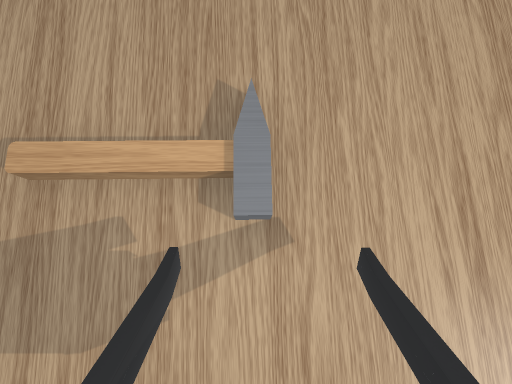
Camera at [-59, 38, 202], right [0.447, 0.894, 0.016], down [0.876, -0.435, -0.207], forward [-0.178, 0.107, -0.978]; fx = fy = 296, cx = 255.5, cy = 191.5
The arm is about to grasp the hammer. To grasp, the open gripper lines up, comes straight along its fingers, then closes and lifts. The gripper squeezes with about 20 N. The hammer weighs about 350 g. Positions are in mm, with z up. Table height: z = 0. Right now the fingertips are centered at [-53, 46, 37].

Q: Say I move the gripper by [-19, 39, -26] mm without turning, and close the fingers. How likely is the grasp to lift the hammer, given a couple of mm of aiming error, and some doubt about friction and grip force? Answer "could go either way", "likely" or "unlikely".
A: could go either way
